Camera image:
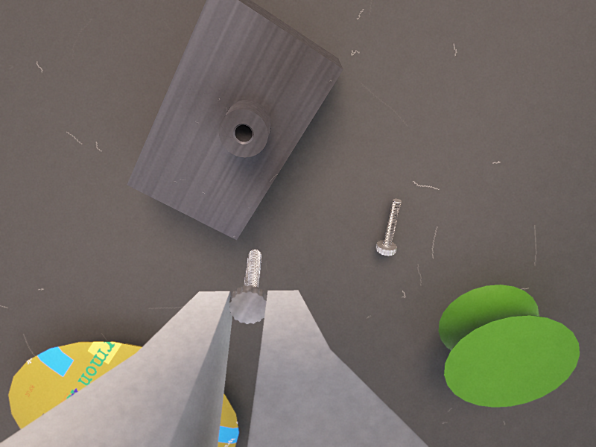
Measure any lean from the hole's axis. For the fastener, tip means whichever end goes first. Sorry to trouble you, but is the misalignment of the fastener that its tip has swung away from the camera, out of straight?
Yes

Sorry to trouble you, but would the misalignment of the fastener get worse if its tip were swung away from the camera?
Yes

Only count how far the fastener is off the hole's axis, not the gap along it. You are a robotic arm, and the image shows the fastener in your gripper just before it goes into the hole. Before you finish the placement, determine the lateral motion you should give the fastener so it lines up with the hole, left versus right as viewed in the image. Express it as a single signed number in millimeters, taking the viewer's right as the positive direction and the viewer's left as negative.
-10.6 mm

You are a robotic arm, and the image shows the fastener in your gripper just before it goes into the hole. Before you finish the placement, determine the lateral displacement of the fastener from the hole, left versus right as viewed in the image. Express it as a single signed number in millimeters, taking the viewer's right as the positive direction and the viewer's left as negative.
+10.6 mm

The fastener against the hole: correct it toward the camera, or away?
toward the camera

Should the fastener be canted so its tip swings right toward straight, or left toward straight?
Right

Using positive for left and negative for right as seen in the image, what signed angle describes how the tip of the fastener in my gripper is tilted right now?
2°
